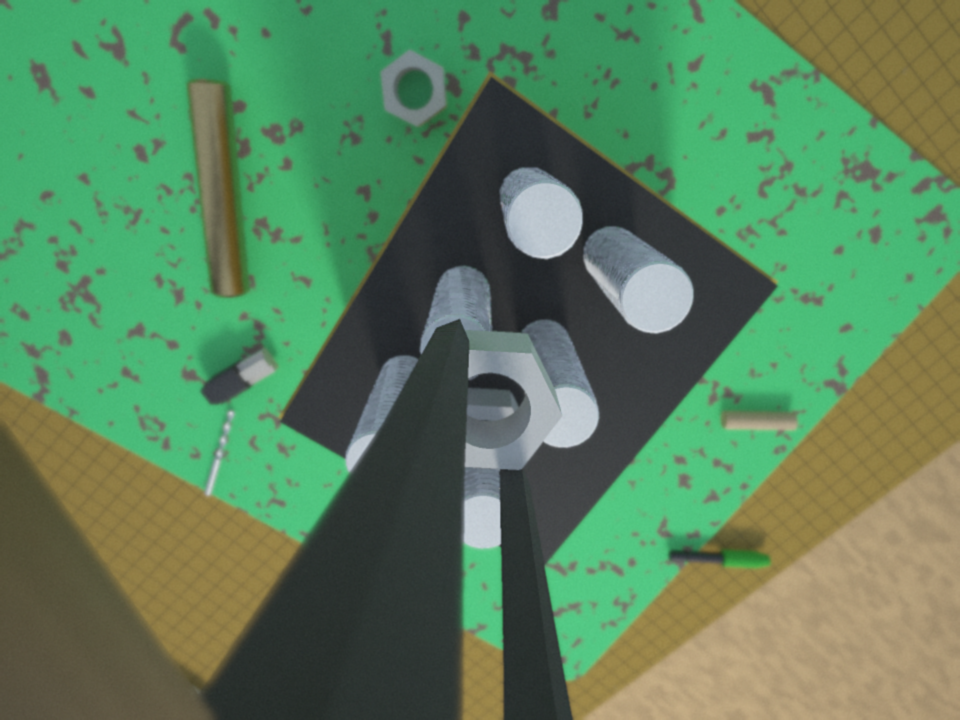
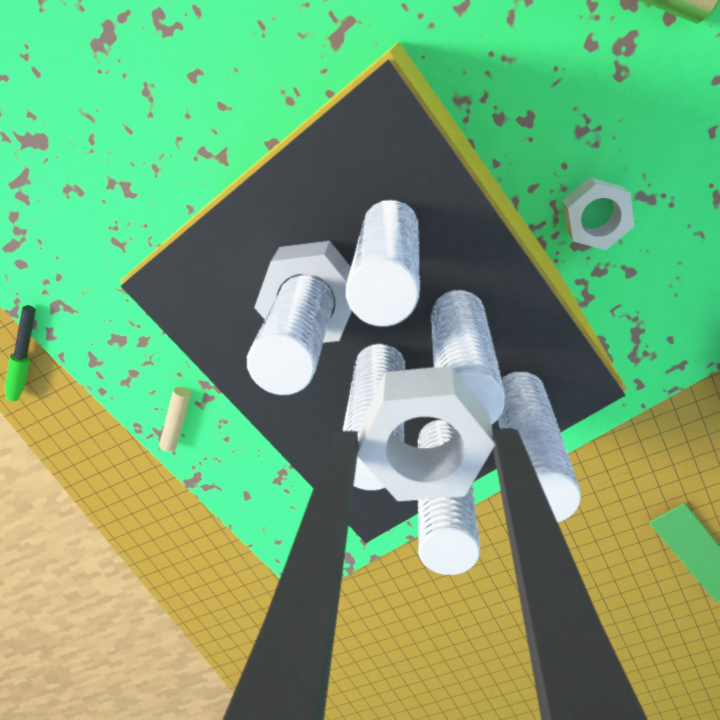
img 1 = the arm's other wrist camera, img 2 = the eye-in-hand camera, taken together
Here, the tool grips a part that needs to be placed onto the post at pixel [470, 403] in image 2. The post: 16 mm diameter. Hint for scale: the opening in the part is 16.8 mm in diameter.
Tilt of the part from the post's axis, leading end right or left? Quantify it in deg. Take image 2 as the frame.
0 deg
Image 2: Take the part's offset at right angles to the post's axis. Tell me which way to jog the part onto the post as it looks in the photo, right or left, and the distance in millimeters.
Right, 10.8 millimeters
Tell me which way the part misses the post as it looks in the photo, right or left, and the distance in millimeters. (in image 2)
Left, 10.8 millimeters
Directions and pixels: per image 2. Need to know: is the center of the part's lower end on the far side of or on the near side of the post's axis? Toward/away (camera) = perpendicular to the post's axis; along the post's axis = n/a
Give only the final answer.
Far side
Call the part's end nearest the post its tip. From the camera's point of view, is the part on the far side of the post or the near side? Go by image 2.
The far side
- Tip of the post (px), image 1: (456, 349)
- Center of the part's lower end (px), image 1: (489, 386)
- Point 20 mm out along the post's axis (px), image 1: (451, 383)
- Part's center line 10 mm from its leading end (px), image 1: (489, 404)
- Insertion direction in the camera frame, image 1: [0.00, -0.34, 0.94]
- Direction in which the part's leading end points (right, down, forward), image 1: [0.00, -0.34, 0.94]
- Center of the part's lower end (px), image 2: (424, 417)
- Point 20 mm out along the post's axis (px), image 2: (477, 451)
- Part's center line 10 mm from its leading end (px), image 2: (424, 441)
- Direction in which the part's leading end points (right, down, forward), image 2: [0.07, -0.44, 0.90]
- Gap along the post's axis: 0.2 mm
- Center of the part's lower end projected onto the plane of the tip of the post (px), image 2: (424, 417)
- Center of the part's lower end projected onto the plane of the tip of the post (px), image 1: (489, 386)
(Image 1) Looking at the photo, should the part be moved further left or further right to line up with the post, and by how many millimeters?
Further left, 7.6 mm
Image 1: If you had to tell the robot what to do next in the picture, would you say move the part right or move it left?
I'd say move it left.
